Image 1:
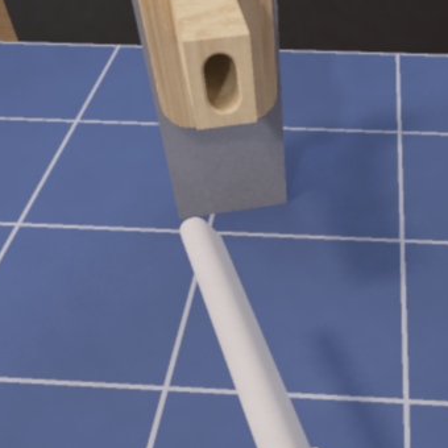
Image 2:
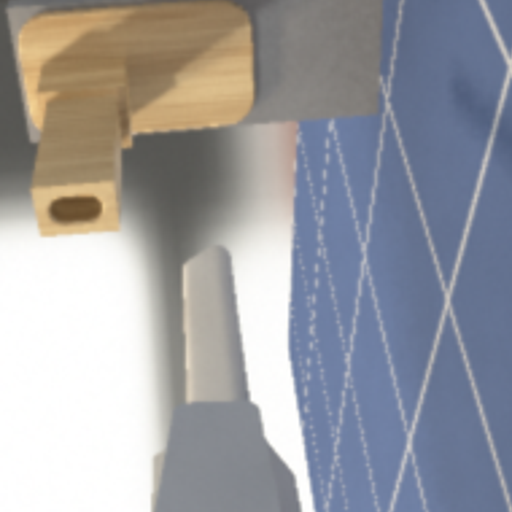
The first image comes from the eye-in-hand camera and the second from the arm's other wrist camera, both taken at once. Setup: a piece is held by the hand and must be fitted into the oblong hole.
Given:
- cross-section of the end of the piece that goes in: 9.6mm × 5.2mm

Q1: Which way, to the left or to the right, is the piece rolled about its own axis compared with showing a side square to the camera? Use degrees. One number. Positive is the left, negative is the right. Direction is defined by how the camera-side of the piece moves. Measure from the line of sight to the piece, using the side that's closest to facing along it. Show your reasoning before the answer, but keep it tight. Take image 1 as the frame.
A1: Across its tip, its midline runs from [190, 244] to [212, 227]
Square to the camera, that would run from [188, 241] to [214, 231]
So it's rolled about 22° to the left
Answer: 22
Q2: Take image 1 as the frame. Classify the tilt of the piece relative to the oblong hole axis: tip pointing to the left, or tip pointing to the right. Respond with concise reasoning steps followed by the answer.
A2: Tip at [201, 236]
30 mm back along its center line: [246, 350]
If it were straight, that would be at [224, 357]
The difference has a component of 22.4 px to the right
At about 6.37 px/mm, that's 22.4 / 6.37 = 3.5 mm
Its rear end leans asin(3.5 / 30) = 7° that way, so its tip points to the left
Answer: left
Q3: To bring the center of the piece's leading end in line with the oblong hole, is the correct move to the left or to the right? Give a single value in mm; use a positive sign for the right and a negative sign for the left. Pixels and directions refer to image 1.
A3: 9.6
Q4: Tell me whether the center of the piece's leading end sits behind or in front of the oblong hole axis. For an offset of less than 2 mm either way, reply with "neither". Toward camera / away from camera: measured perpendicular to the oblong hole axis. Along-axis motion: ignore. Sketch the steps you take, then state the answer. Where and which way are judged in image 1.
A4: Image 1: tip at [201, 236], oblong hole at [222, 84]
Image 2: tip at [207, 264], oblong hole at [76, 210]
Let g be the gap along the axis, d the offset away from image 1's camera, and s the offset to the right in image 1
s ≈ -9.6 mm
In image 1 it looks 23.7 mm out along the axis: 0.46 g + 0.88 d + 0.08 s = 23.7
In image 2 it looks 7.5 mm out along the axis: 0.51 g - 0.24 d - 0.82 s = 7.5
Solving: g = 9.9 mm, d = 22.6 mm
Answer: behind
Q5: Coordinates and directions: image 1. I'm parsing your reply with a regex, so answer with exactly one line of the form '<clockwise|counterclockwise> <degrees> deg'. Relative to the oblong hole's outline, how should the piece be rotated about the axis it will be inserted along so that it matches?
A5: clockwise 30 deg
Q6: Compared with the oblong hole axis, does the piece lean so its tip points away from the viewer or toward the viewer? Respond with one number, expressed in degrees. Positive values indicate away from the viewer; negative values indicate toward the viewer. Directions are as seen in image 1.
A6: 1
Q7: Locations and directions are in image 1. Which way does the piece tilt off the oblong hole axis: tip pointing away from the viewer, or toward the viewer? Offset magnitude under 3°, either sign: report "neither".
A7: neither
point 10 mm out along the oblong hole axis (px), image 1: [231, 115]
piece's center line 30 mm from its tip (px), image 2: [215, 354]
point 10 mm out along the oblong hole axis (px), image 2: [73, 239]
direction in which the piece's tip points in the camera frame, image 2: [-0.05, -0.44, 0.90]
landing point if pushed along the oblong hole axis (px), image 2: [203, 235]
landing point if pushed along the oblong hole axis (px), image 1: [195, 204]
